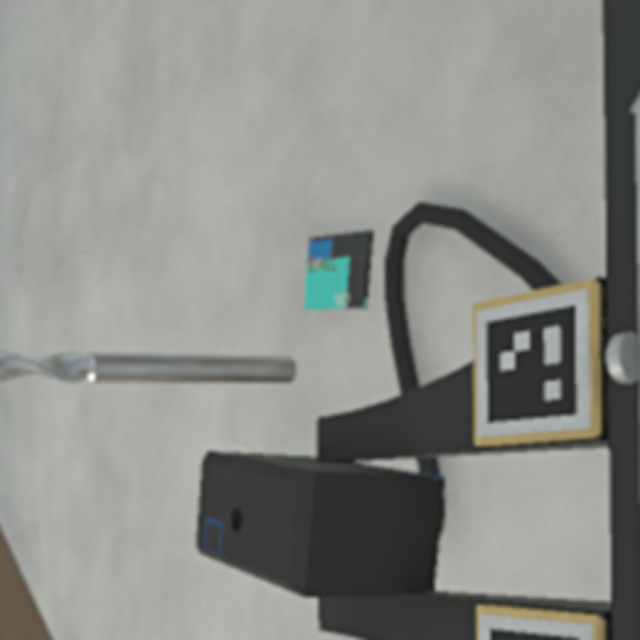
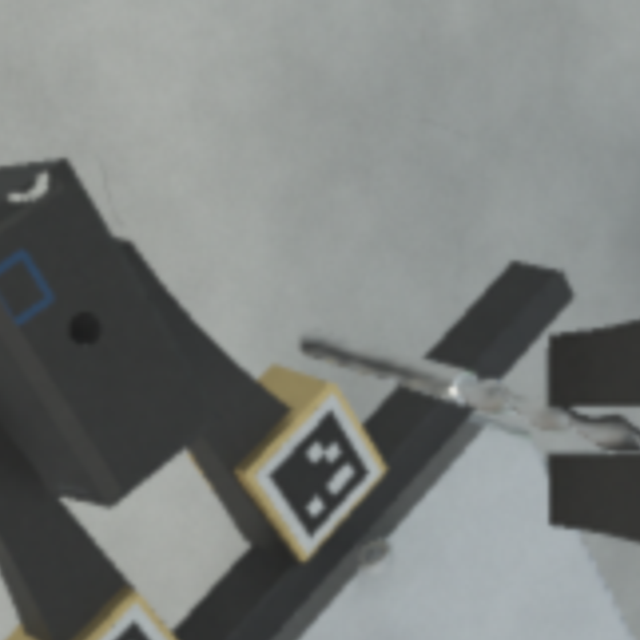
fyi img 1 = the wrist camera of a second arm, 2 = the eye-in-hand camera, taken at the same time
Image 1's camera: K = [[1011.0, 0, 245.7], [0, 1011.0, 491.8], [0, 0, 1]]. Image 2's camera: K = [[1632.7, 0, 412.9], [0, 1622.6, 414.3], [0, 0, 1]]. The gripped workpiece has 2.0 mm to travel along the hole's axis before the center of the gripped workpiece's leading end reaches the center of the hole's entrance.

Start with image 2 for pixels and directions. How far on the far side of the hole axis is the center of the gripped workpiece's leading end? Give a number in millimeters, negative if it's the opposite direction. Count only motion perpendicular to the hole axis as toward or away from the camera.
26.4
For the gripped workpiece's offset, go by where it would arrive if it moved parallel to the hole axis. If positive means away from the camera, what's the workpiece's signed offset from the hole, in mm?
+26.4 mm
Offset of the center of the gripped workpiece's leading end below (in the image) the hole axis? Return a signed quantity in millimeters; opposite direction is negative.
0.1
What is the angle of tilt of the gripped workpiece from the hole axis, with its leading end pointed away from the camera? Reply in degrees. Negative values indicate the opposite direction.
0
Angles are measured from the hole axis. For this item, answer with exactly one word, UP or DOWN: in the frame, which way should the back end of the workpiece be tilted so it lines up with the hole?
UP
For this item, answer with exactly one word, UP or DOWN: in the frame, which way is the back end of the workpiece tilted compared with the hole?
DOWN
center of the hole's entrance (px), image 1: (236, 519)
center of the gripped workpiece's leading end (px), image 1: (290, 369)
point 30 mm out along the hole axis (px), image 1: (26, 515)
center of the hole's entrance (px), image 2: (85, 329)
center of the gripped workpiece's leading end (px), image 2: (310, 341)
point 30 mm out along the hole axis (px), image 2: (240, 337)
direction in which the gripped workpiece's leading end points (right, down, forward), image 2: [-0.60, -0.20, 0.77]
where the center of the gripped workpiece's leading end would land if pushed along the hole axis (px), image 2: (300, 341)
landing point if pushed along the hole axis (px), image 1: (304, 371)
